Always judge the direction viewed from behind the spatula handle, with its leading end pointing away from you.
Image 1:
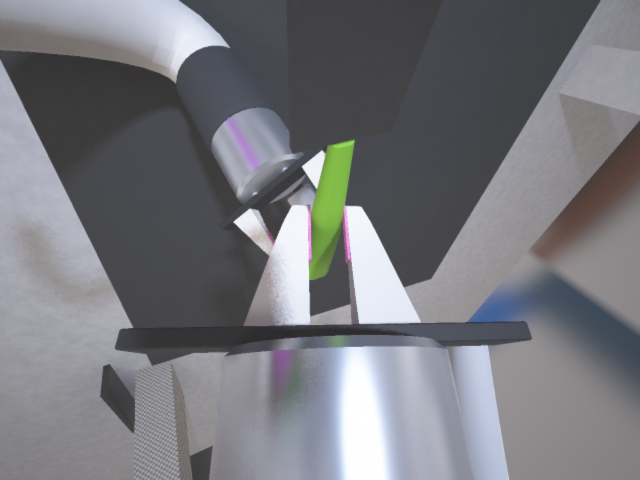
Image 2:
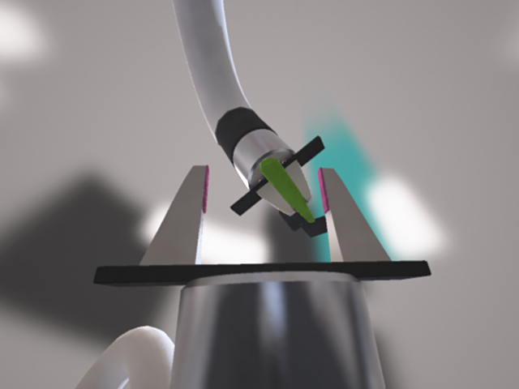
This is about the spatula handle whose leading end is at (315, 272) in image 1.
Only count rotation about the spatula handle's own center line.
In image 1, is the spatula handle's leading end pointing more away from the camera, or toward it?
away
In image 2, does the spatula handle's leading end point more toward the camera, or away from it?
toward
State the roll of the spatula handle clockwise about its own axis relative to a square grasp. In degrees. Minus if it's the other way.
-20
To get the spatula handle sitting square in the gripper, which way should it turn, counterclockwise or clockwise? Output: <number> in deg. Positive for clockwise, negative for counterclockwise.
20
